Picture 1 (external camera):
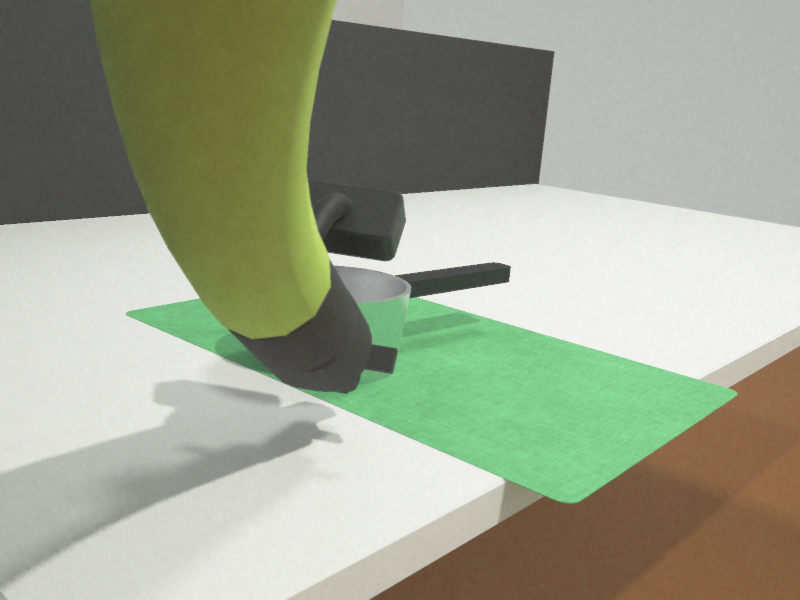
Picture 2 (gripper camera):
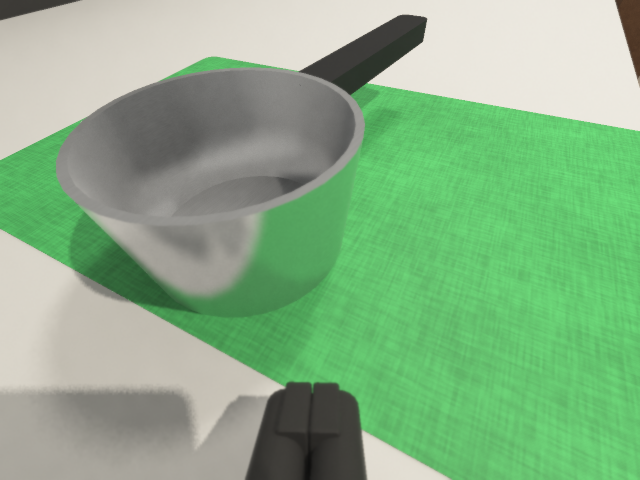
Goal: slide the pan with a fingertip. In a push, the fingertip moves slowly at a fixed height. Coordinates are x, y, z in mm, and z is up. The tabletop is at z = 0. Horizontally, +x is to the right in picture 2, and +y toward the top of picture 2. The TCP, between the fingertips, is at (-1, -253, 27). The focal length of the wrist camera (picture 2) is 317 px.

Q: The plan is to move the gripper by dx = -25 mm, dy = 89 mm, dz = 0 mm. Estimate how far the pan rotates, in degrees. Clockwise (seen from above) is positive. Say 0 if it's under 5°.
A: 0
